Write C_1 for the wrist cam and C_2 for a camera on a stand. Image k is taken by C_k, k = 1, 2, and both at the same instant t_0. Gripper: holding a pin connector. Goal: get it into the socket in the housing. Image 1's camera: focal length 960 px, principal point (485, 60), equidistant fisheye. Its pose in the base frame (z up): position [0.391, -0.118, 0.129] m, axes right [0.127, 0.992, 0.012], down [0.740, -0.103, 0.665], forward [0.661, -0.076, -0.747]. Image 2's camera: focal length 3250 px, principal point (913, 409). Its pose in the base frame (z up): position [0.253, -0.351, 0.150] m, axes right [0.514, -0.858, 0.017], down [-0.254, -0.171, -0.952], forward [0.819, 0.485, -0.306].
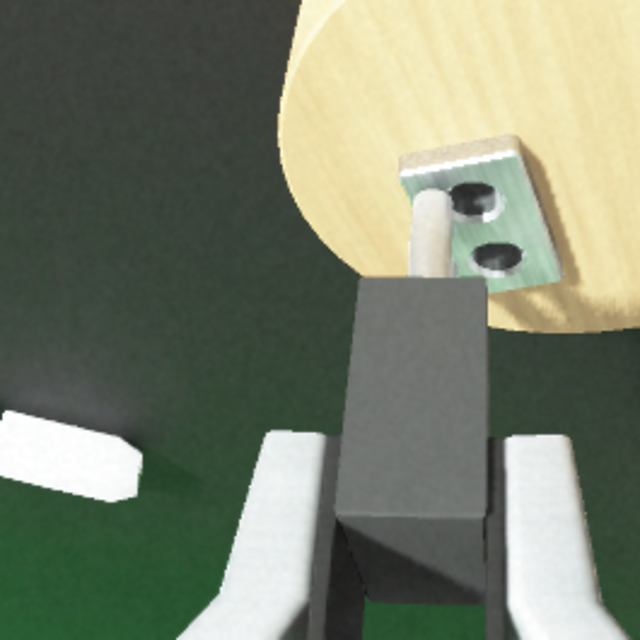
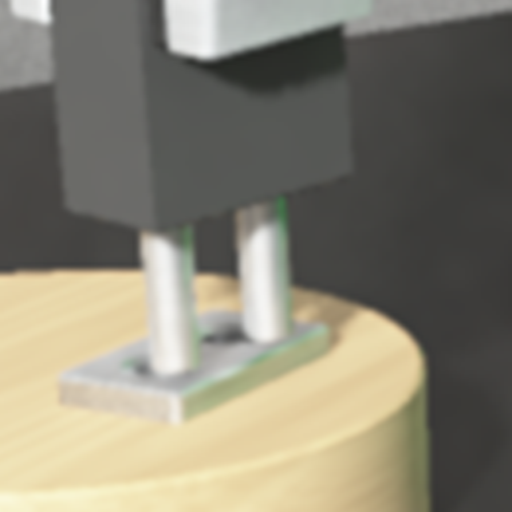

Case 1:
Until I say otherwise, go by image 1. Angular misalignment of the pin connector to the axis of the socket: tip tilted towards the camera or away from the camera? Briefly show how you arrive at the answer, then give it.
If it were straight, the pin connector would be seen about 52° from end-on
It's seen about 50° from end-on
Its back end leans 52 - 50 = 2° towards the camera, so its tip points away from the camera
Answer: away
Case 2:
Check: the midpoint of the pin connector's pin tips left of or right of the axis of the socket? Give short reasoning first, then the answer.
Tip at (435, 235), socket at (485, 233)
Gap along the axis ≈ 1.6 mm
Pushed straight in, it lands at (436, 225)
Its miss has a component of 49.8 px left
Scale that way ≈ 8.06 px/mm
Offset = 49.8 / 8.06 = 6.2 mm
Answer: left
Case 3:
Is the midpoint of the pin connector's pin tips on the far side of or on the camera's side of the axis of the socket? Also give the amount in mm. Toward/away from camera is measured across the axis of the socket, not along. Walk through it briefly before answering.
Image 1: tip at (435, 235), socket at (485, 233)
Image 2: tip at (223, 348), socket at (196, 348)
Let g be the gap along the axis, d the offset away from image 1's camera, and s the offset to the right in image 1
s ≈ -6.2 mm
In image 1 it looks 0.2 mm out along the axis: 0.79 g + 0.62 d + 0.02 s = 0.2
In image 2 it looks 2.6 mm across the axis (right is positive): 0.79 d - 0.61 s = 2.6
Solving: g = 1.6 mm, d = -1.5 mm
Answer: 1.5 mm to the camera's side
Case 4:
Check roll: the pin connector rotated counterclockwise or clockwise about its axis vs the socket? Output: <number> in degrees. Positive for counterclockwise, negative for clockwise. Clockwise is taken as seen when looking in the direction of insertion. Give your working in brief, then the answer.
Across its tip, its midline runs from (417, 235) to (454, 235)
Matched to the socket, that would run from (418, 238) to (453, 232)
So it's rolled about 14° clockwise
Answer: -14
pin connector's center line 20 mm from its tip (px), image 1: (428, 373)
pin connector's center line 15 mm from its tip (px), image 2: (212, 203)
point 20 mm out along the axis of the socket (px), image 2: (186, 154)
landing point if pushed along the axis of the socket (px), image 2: (224, 363)
